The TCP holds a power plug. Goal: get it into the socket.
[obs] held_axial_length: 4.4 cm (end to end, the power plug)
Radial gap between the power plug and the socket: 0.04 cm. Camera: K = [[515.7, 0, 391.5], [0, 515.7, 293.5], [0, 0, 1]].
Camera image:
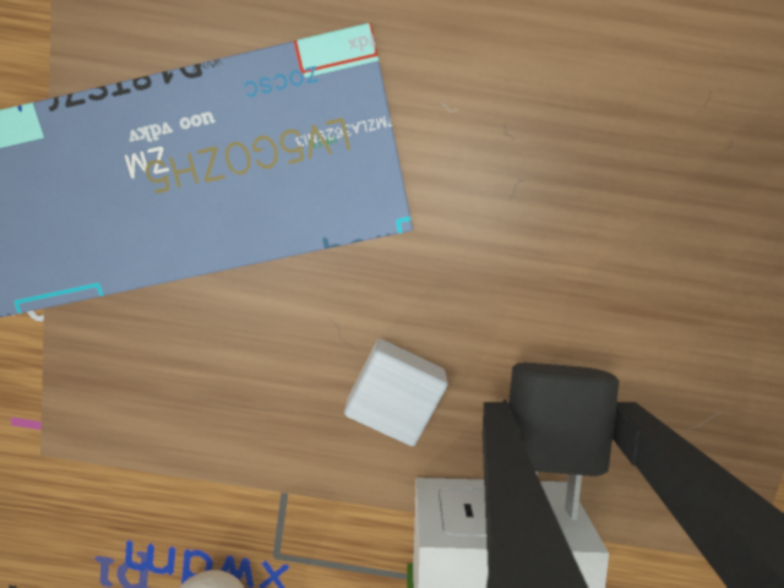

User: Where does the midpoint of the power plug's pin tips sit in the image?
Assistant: (549, 513)

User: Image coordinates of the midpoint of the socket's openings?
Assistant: (489, 511)

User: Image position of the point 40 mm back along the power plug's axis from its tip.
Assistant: (563, 382)

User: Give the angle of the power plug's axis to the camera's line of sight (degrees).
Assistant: 65°

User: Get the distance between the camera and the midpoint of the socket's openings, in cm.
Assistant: 17.5 cm

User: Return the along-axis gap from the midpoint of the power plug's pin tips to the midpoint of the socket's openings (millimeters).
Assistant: 2.6 mm

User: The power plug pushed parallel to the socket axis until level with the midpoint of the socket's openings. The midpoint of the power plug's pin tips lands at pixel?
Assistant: (548, 521)

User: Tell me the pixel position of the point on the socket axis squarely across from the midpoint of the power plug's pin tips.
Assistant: (489, 503)

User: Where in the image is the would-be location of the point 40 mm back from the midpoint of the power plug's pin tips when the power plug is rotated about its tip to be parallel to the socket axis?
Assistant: (560, 386)

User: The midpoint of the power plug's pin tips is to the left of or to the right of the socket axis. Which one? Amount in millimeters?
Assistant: Right, 17.5 mm

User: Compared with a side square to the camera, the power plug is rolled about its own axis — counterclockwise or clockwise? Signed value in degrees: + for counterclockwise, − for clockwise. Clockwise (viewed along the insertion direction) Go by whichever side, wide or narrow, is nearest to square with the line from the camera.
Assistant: 19

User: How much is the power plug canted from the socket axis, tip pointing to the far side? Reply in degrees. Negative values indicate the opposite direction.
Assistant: -7

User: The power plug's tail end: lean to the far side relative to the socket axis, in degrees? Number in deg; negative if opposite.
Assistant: 7
